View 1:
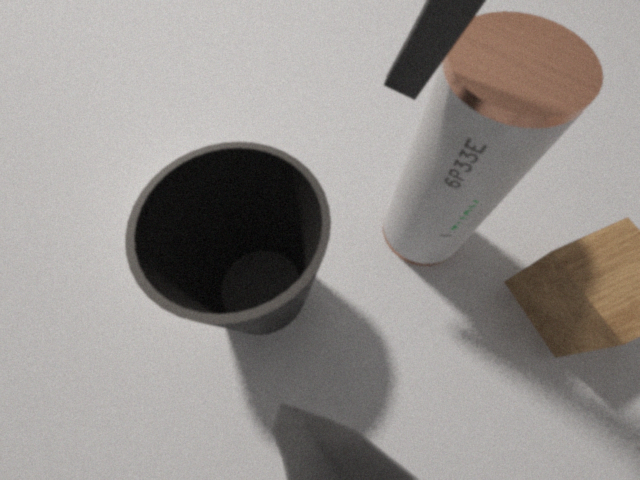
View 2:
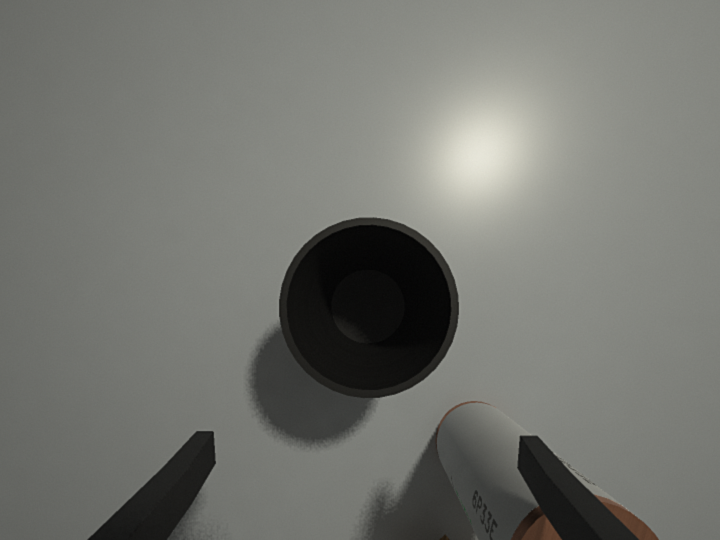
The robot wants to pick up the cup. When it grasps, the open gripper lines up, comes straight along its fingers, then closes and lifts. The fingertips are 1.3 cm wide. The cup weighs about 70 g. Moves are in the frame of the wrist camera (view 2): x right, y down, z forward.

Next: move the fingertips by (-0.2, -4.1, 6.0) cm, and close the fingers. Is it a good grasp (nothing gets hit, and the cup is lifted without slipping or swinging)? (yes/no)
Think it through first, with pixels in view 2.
Open fingertips: (255, 313) and (466, 314)
Their height above the table: 6.9 cm
Way in: clear.
The fingers overlap it by 2.6 cm from their tips.
Width at the pads: 7.8 cm
Once gripped, the pads press on it about 5° from head-on.
Weight: about 70 g
Center of mass: (368, 306)
The pads can hold that.
Answer: yes

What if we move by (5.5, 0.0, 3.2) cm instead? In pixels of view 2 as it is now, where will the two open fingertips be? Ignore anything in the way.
(367, 414) and (615, 417)

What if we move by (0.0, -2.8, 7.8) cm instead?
(267, 333) and (460, 335)
